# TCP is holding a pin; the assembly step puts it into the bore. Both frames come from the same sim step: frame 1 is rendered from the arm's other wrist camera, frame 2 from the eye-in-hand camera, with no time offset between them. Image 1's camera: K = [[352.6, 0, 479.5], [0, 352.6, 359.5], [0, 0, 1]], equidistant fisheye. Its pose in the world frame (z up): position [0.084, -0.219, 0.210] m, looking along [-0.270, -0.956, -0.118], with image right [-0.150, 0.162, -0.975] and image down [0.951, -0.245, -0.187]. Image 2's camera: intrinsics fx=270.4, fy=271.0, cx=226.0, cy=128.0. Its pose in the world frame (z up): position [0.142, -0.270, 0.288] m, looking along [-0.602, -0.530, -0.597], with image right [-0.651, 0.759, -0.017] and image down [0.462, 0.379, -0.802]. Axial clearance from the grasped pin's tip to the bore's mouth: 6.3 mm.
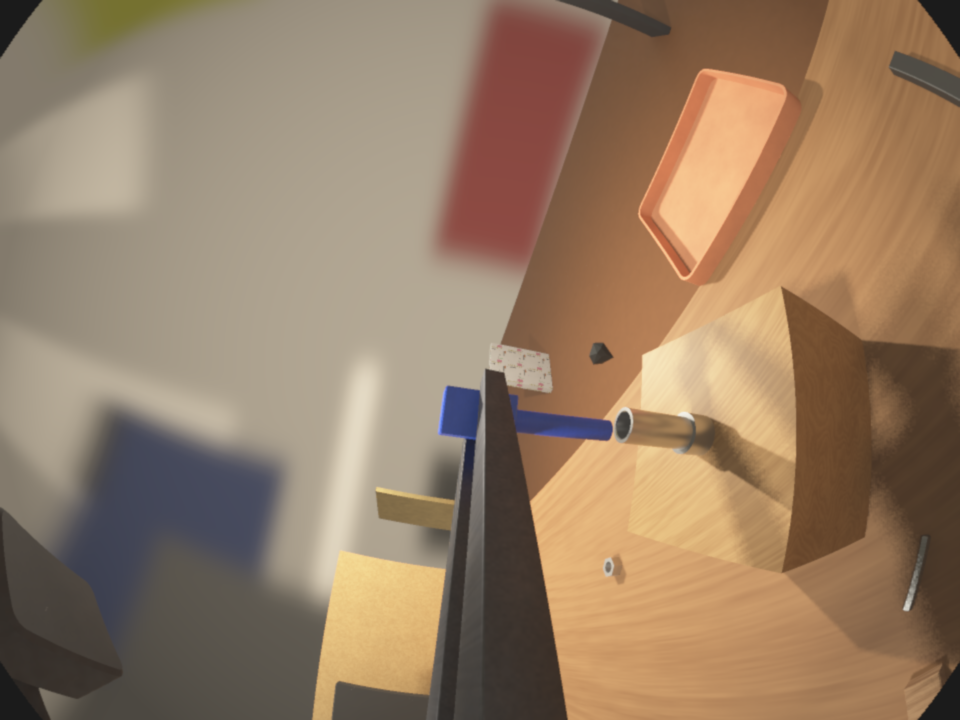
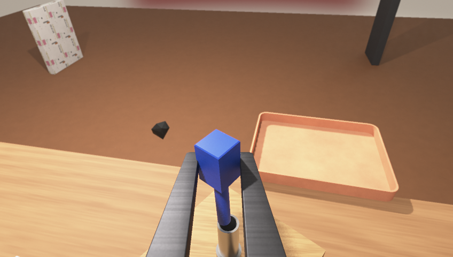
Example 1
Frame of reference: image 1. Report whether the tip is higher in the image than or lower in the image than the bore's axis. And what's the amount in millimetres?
Lower, 2.9 mm

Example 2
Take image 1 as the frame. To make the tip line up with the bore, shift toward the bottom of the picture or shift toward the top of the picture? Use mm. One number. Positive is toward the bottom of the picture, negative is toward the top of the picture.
-2.9

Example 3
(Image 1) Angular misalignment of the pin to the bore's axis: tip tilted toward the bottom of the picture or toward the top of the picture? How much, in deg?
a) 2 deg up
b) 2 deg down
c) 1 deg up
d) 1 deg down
a

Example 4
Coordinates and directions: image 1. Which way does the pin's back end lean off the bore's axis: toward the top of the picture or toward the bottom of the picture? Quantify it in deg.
Down, 2 deg
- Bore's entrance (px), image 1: [622, 425]
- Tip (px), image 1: [607, 430]
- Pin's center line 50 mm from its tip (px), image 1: [478, 416]
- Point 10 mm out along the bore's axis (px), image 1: [600, 422]
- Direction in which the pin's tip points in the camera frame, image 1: [0.98, 0.15, 0.12]
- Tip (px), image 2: [224, 219]
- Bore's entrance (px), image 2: [228, 223]
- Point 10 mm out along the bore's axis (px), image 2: [227, 213]
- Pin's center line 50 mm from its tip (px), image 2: [218, 162]
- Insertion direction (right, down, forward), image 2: [0.02, 0.80, 0.60]
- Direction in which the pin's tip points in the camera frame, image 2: [0.05, 0.79, 0.61]
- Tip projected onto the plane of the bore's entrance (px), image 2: [224, 225]
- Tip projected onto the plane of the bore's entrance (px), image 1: [621, 432]

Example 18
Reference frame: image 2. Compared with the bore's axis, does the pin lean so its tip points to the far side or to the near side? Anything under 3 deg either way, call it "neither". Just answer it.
neither

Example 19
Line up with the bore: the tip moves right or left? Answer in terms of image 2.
Right

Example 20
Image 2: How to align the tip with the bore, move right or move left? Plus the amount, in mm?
Right, 2.4 mm

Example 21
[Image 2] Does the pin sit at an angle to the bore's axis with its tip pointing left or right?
Right

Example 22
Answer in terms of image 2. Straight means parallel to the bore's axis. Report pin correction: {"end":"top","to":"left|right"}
{"end":"top","to":"right"}
